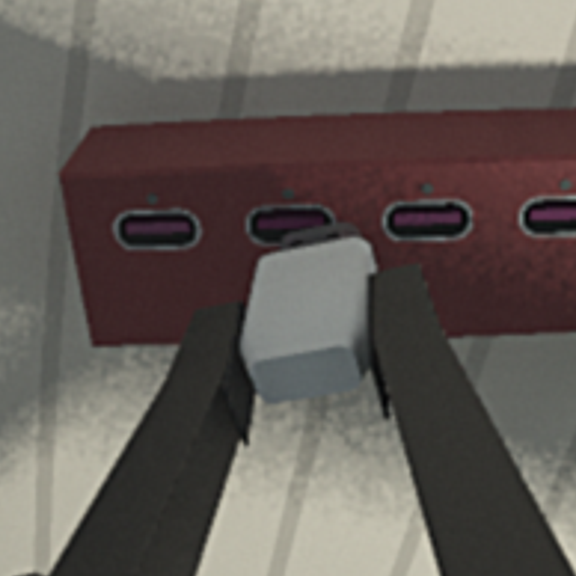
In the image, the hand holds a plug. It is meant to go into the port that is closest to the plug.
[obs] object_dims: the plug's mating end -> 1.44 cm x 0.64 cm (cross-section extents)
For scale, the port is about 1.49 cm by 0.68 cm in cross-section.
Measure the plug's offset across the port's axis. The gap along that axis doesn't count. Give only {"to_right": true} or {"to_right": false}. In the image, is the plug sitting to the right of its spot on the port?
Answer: {"to_right": true}
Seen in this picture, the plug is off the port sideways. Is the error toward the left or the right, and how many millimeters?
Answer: Toward the right, 5.6 mm
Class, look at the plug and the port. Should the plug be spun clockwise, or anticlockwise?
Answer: clockwise
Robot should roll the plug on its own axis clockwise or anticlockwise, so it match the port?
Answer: clockwise
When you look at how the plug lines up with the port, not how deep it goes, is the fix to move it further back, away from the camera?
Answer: No
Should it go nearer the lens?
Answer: Yes
